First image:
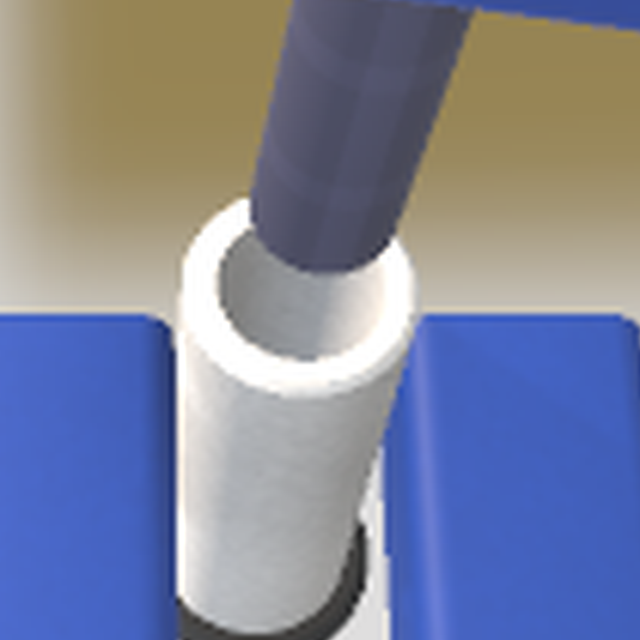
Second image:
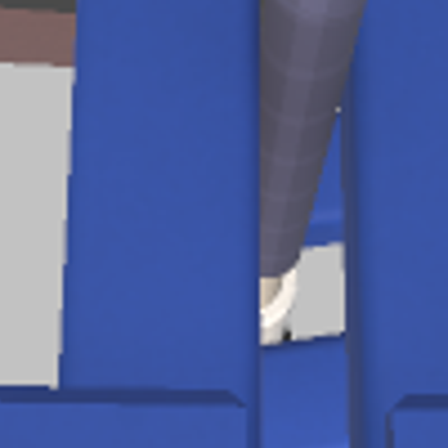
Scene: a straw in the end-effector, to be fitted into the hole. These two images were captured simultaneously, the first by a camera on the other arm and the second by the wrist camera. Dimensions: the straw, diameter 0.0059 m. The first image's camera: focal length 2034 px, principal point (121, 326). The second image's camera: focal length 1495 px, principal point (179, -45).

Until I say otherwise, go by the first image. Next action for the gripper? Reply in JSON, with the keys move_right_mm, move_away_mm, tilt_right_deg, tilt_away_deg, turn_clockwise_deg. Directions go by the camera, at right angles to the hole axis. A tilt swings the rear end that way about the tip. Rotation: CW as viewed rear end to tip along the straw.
{"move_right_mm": -0.3, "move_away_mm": 1.8, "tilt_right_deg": -3, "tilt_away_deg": 0, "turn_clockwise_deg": 0}
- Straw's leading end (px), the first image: (323, 209)
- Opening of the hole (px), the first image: (302, 285)
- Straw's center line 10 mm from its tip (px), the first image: (365, 63)
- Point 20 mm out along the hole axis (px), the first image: (354, 8)
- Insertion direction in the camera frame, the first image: [-0.01, 0.47, 0.89]
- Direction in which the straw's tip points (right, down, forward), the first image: [-0.06, 0.46, 0.89]
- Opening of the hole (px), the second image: (243, 273)
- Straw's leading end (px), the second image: (268, 245)
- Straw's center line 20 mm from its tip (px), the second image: (283, 164)
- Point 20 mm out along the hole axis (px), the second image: (253, 213)
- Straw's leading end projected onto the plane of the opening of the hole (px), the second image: (262, 271)
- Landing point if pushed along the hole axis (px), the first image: (301, 321)
